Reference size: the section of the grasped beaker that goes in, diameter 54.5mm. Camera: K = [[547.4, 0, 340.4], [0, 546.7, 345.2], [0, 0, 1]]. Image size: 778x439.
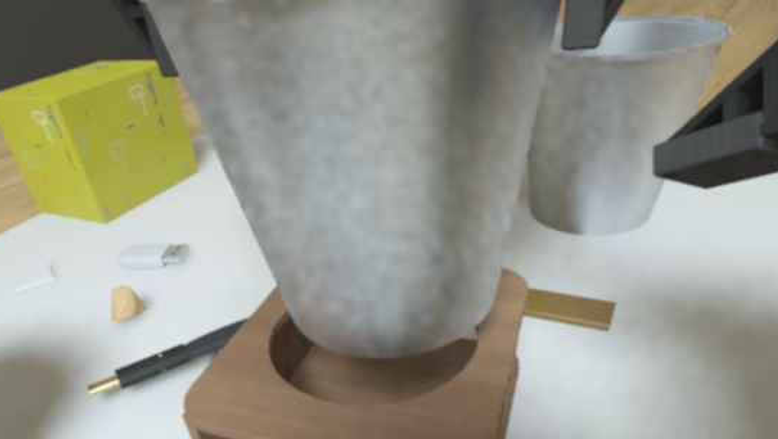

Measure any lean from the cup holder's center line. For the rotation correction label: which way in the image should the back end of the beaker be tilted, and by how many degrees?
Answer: Right, 2.2°
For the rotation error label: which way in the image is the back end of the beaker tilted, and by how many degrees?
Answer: Left, 2.2°
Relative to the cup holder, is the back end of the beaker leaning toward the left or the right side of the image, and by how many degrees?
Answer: Toward the left side, 2.2 degrees
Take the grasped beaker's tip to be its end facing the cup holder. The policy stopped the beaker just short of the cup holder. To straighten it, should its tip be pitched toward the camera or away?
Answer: Its tip should be pitched toward the camera.
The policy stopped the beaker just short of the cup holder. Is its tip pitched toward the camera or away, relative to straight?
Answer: Its tip is pitched away from the camera.
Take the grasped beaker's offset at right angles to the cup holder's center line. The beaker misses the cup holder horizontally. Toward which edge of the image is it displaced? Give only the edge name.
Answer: right
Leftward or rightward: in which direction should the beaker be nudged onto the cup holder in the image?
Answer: Leftward
